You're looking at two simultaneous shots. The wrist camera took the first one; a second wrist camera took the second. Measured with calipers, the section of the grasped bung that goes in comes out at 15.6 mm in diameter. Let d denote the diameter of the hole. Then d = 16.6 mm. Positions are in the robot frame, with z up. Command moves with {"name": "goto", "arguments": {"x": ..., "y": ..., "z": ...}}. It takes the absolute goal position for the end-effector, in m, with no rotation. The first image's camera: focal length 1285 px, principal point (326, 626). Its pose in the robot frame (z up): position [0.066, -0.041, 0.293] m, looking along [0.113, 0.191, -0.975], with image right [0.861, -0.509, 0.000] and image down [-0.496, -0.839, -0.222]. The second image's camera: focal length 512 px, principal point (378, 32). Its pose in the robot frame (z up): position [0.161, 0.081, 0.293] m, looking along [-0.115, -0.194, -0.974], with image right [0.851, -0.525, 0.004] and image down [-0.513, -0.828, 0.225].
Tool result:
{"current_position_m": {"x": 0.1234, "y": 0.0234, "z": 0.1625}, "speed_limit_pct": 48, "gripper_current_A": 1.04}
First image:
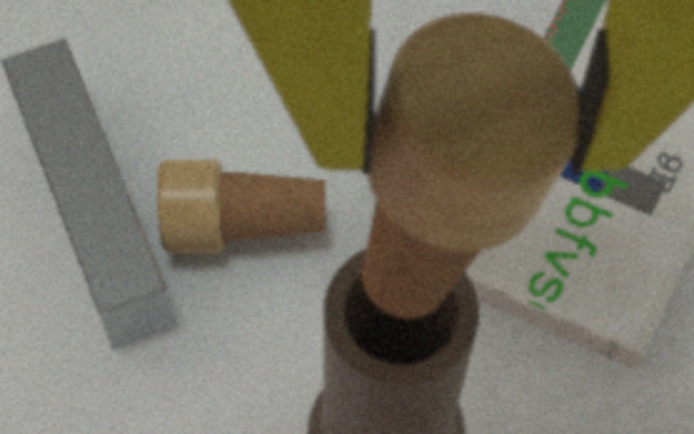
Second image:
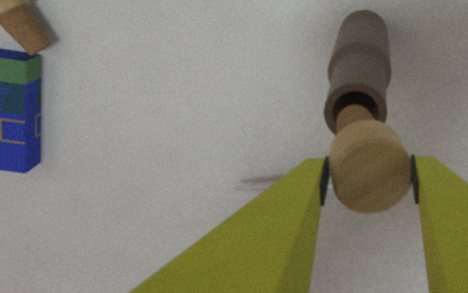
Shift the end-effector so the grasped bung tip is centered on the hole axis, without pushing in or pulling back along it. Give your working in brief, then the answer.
Now at {"x": 0.1234, "y": 0.0234, "z": 0.1625}
Move by {"x": -0.0002, "y": -0.0004, "z": 0.0000}
x: 0.1234 - 0.0002 = 0.1232
y: 0.0234 - 0.0004 = 0.0230
z: 0.1625 + 0.0000 = 0.1625
=> {"name": "goto", "arguments": {"x": 0.1232, "y": 0.0230, "z": 0.1625}}

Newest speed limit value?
48%
